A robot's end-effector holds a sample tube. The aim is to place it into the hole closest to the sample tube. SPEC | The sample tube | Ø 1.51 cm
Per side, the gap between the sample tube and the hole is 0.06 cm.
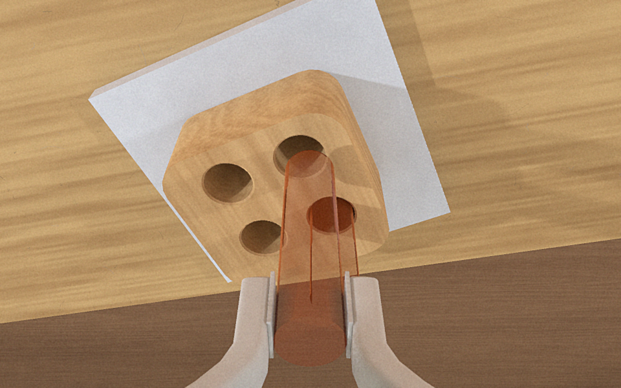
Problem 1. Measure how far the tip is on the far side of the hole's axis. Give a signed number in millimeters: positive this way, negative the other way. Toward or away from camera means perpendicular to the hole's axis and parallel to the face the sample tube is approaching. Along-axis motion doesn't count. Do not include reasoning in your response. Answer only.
-0.7
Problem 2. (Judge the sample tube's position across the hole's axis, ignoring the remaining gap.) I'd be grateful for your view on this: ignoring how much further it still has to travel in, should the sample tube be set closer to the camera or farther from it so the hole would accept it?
farther
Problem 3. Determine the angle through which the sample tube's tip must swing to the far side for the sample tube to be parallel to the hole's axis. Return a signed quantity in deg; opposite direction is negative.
-3
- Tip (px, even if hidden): [309, 169]
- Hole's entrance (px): [300, 158]
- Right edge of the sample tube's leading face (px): [331, 170]
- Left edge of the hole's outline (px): [275, 157]
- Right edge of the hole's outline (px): [325, 158]
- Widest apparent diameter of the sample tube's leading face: 44 px
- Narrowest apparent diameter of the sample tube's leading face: 37 px
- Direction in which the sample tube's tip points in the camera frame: [0.00, -0.56, 0.83]
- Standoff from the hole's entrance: 7.5 mm
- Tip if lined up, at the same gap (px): [300, 171]
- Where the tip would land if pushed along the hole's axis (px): [309, 156]
